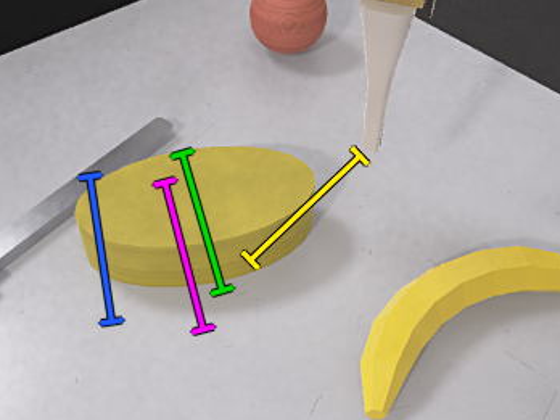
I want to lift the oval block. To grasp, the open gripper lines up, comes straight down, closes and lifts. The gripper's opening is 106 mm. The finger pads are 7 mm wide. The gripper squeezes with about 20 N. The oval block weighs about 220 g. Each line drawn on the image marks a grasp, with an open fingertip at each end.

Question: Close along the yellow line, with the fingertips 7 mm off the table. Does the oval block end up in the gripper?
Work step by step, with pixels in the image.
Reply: Open fingertips: [250, 260] and [359, 156]
Way in: a finger hits the oval block at [252, 231].
Answer: No.
